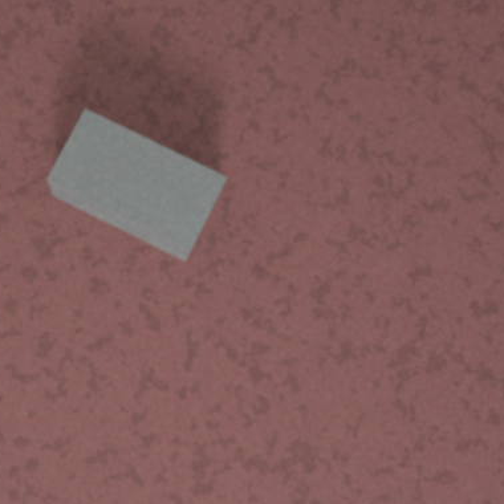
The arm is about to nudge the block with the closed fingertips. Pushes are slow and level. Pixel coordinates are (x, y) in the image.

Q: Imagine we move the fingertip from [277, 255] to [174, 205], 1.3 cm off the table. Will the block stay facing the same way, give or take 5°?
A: Yes
